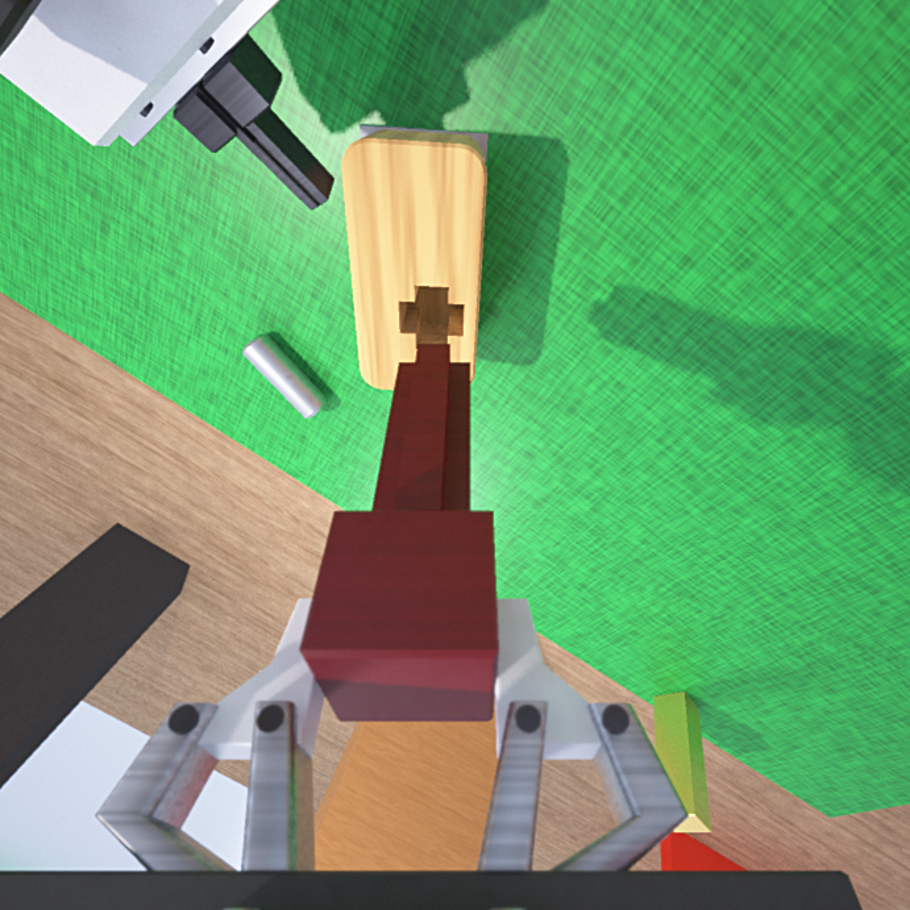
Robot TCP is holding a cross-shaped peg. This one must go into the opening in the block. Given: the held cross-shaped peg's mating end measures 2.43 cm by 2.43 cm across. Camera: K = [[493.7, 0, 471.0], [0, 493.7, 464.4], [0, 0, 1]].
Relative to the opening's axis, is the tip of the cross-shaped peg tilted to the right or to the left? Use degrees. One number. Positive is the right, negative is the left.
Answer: -1
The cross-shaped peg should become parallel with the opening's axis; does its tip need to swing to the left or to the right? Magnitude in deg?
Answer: Right, 1°
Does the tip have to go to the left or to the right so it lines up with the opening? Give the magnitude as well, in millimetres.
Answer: Left, 4.6 mm
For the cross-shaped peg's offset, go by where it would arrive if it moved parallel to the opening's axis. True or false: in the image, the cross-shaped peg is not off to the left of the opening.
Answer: True
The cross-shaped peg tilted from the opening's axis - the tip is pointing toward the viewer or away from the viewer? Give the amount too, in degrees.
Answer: Toward, 8°
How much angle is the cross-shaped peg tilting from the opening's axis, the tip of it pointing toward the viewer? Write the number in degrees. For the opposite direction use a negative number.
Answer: 8
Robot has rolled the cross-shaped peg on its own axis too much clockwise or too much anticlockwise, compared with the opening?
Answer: anticlockwise
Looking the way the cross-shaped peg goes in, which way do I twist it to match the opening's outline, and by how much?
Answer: Clockwise, 3°
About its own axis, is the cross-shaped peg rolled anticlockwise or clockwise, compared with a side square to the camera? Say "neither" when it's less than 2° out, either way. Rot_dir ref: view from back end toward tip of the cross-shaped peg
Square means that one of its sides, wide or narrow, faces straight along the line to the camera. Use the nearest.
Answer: Anticlockwise
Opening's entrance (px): (431, 319)
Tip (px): (435, 375)
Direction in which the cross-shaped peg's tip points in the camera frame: [0.00, -0.71, 0.71]
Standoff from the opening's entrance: 51.2 mm
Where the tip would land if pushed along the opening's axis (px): (442, 320)
